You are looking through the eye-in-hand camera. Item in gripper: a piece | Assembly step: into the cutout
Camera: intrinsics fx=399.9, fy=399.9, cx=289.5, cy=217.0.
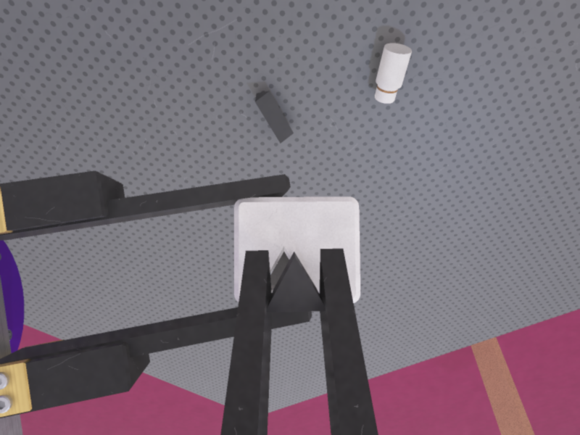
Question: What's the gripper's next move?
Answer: Shift the piece 4.1 mm left. Then push it straight in.
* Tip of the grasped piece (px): (294, 276)
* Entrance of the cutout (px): (284, 277)
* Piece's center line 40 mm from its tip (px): (295, 288)
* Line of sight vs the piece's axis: 5.3°
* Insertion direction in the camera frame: [0.01, 0.05, 1.00]
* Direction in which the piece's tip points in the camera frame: [0.01, 0.05, 1.00]
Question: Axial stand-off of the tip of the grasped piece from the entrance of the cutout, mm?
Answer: Hard to tell when looking along the axis: about 0 to 4 mm. A side view would settle it.
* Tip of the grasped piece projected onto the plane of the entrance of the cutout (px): (294, 276)
